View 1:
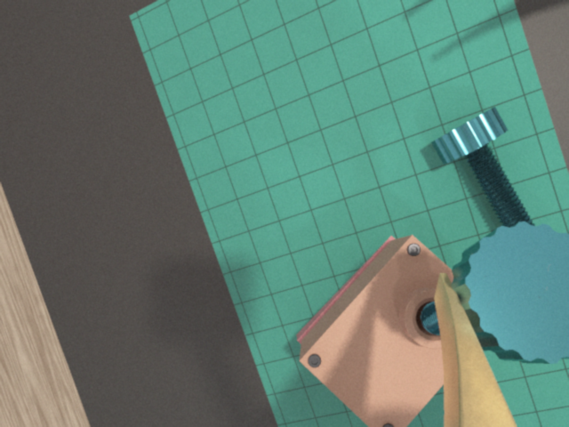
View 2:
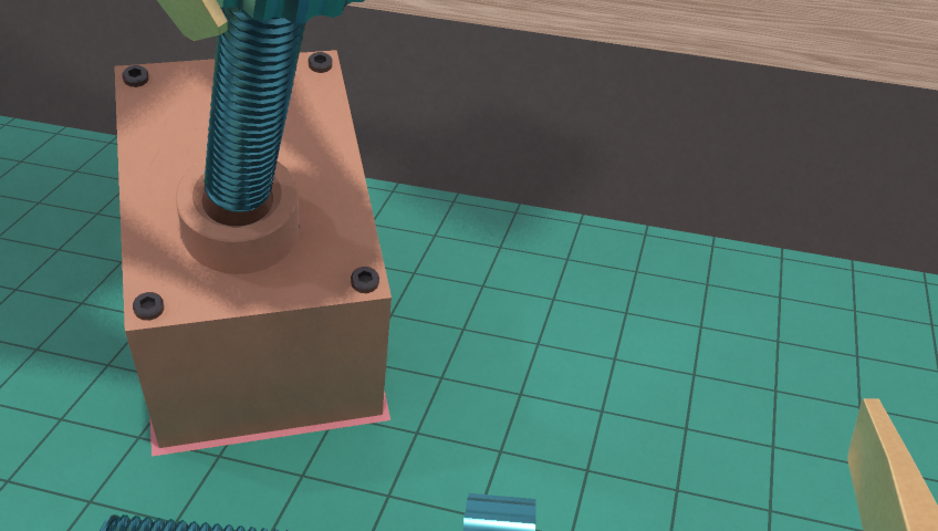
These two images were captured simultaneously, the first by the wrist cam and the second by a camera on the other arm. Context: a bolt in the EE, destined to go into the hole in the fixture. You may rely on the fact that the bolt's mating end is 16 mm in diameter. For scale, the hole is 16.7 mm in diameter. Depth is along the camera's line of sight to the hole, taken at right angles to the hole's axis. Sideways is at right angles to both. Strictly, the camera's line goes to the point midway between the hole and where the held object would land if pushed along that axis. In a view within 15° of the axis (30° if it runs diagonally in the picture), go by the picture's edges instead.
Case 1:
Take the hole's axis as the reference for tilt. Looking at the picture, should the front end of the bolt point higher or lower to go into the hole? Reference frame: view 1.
higher
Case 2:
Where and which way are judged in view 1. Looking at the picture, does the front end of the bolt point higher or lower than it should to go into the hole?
lower
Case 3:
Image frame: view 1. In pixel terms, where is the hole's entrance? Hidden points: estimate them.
[433, 319]
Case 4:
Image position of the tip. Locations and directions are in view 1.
[436, 318]
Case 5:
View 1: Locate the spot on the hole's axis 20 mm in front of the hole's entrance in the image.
[446, 325]
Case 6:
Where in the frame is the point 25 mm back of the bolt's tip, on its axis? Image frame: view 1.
[454, 313]
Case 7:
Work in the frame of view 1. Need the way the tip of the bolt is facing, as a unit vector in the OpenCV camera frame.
[0.02, 0.31, 0.95]
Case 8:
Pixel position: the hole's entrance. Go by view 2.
[237, 193]
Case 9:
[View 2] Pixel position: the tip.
[237, 185]
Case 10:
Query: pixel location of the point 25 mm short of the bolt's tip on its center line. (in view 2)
[247, 122]
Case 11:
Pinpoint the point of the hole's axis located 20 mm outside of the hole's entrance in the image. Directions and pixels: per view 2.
[230, 134]
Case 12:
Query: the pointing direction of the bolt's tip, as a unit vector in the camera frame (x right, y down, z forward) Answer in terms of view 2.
[-0.27, 0.47, 0.84]
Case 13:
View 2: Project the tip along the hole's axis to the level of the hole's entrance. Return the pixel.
[239, 196]
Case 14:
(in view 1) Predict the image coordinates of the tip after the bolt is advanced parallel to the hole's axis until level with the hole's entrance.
[434, 317]
